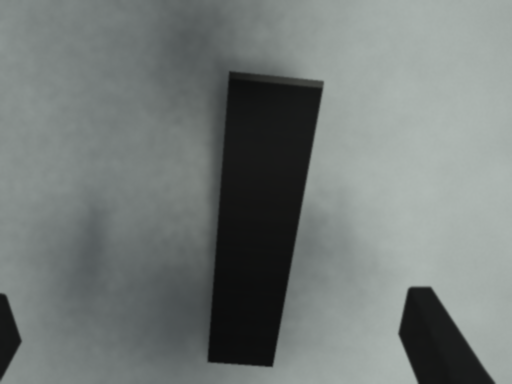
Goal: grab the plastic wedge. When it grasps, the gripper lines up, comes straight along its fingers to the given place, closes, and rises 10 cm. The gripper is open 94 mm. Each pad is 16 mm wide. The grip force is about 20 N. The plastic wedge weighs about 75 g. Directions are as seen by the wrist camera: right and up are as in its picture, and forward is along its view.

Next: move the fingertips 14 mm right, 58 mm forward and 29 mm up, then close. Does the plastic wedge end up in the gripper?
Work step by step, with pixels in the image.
Open fingertips: (135, 196) and (390, 194)
Their height above the table: 18 mm
Way in: clear.
The fingers overlap it by 14 mm from their tips.
Width at the pads: 29 mm
Once gripped, the pads press on it about 5° from head-on.
Weight: about 75 g
Center of mass: (258, 195)
The pads can hold that.
Answer: Yes

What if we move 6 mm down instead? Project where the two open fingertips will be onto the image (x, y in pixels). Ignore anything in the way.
(13, 342) and (401, 334)
